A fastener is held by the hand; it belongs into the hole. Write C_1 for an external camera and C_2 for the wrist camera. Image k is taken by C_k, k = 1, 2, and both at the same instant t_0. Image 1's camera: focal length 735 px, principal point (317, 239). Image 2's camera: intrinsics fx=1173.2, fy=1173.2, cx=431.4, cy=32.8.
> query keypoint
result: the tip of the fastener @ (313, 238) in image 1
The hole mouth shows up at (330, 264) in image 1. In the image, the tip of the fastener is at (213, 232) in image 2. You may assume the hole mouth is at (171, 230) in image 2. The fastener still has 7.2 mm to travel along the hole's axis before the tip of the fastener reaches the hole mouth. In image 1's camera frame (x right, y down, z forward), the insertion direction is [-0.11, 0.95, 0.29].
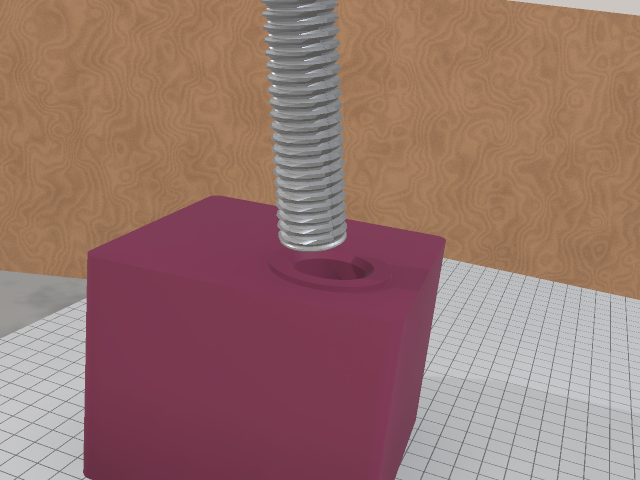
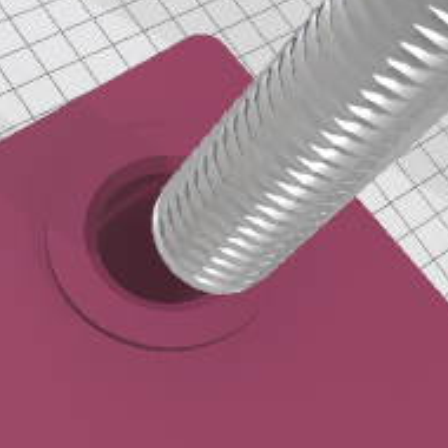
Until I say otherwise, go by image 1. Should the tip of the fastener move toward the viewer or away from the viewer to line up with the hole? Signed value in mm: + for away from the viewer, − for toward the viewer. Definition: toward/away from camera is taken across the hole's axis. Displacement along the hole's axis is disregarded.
0

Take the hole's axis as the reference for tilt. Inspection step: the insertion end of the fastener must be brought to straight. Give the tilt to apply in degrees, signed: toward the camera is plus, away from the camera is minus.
8°

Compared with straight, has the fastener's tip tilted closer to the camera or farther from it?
Farther from the camera.

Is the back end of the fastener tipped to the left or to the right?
left

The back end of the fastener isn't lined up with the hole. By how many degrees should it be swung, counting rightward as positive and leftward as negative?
+9°
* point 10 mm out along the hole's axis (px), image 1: (334, 231)
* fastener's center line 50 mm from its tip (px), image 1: (303, 62)
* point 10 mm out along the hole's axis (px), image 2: (183, 201)
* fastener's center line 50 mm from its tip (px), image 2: (384, 56)
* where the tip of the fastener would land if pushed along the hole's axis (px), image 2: (204, 252)
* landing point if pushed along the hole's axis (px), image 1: (310, 262)

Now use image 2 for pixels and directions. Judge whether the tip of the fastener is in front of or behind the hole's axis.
in front

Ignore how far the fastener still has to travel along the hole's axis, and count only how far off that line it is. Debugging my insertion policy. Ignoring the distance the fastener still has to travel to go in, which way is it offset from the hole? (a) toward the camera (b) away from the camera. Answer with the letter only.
a

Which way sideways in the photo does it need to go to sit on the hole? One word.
left

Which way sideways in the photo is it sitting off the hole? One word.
right
